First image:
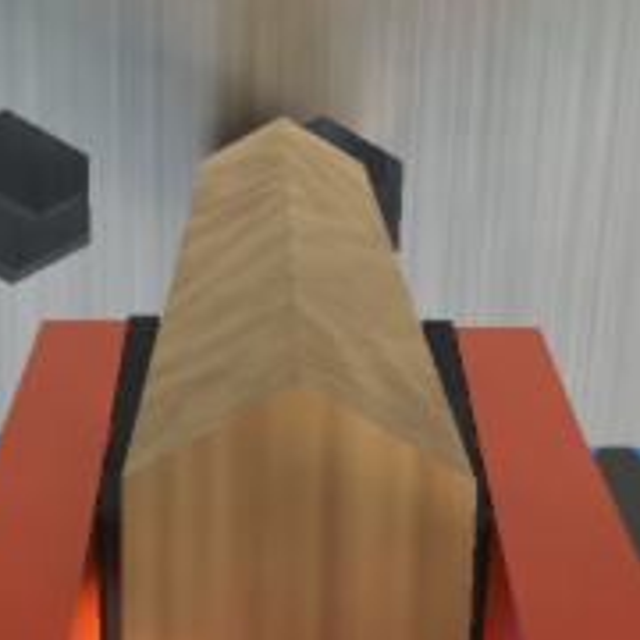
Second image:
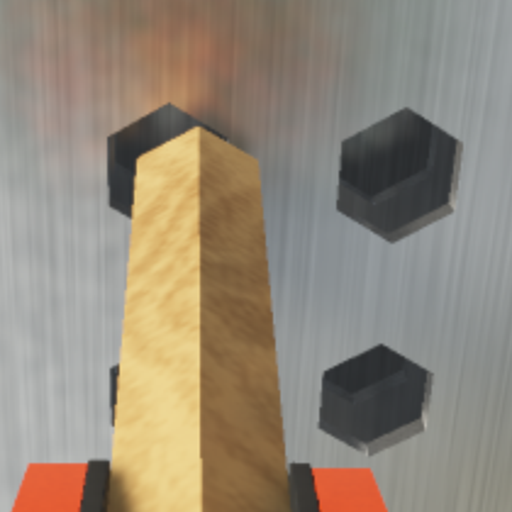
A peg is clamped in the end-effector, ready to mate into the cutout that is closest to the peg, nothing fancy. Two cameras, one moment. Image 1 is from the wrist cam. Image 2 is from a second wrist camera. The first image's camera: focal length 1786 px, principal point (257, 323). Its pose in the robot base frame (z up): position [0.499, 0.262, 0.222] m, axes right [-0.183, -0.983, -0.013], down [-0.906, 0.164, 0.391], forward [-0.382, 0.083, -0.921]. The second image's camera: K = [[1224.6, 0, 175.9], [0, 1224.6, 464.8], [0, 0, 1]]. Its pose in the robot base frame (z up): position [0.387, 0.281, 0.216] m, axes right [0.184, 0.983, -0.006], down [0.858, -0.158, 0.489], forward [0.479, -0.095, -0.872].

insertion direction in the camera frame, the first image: [0.01, -0.39, 0.92]

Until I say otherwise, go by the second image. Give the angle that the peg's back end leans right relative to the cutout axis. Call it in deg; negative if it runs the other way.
0
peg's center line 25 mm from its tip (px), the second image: (197, 280)
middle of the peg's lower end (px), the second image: (197, 191)
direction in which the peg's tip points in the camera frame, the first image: [0.01, -0.23, 0.97]
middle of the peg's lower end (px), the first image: (281, 209)

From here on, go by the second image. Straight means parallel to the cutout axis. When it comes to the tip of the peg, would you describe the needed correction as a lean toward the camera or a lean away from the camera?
Away
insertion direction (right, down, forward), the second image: [0.01, -0.49, 0.87]
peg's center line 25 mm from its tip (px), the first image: (283, 255)
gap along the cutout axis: 4.9 mm
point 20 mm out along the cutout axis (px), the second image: (166, 215)

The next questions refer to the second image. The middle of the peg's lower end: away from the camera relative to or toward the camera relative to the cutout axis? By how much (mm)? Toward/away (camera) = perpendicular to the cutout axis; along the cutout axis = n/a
1.3 mm away

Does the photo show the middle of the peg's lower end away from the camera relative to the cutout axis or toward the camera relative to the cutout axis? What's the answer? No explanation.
away
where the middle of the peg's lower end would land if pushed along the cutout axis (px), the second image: (196, 181)

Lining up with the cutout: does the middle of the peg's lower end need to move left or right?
left

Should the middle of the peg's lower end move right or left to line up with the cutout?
left
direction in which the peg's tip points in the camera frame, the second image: [0.01, -0.63, 0.78]
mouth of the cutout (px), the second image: (167, 173)
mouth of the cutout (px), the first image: (320, 205)
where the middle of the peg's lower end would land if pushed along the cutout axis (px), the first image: (281, 193)

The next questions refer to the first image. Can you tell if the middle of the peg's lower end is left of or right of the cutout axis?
left

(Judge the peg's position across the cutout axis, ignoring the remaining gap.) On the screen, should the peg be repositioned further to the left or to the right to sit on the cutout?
It should be repositioned further to the right.
